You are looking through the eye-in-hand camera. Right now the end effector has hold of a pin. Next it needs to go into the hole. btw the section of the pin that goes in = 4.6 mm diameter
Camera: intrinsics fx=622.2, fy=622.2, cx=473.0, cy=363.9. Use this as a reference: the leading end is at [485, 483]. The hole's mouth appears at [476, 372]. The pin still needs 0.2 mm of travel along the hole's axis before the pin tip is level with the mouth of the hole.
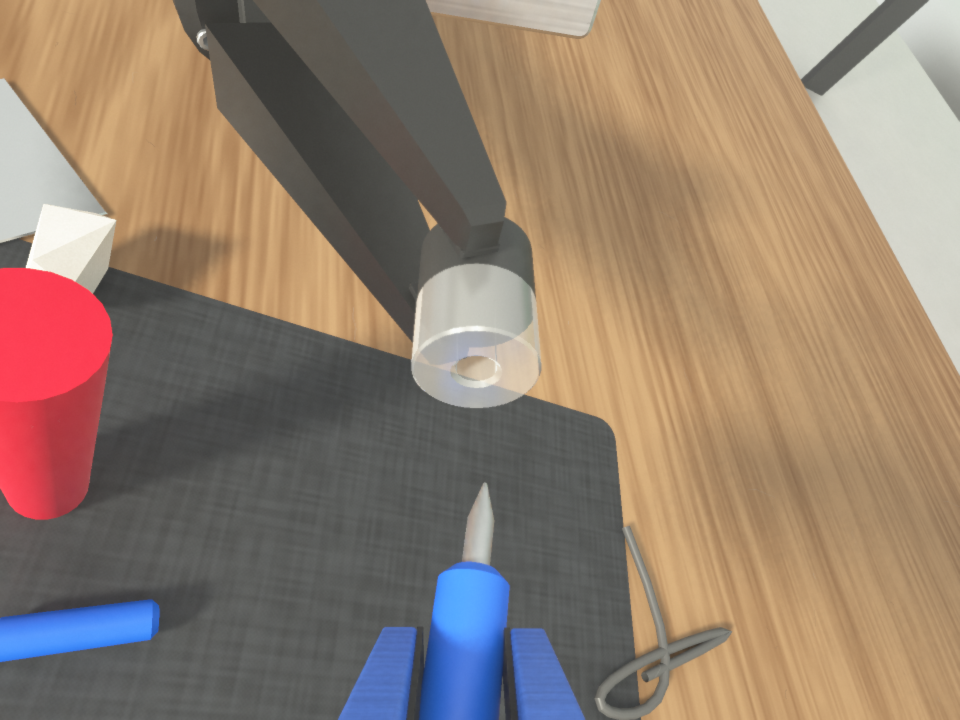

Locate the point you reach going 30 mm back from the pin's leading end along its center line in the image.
[464, 663]
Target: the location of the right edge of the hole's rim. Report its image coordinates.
[497, 372]
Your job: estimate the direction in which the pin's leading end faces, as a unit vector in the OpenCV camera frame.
[0.12, -0.77, 0.63]
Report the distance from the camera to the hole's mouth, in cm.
8.6 cm
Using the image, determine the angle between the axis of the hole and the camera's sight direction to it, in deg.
52°
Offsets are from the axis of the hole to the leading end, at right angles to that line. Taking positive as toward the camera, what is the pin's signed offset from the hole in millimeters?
-31.9 mm
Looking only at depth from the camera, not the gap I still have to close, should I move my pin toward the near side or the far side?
Toward the near side.
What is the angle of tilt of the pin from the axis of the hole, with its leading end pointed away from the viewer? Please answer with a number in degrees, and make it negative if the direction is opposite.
1
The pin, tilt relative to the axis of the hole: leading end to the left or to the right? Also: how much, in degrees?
Right, 6°
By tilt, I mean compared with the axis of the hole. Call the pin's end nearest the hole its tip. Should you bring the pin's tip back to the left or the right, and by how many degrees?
The left, 6°
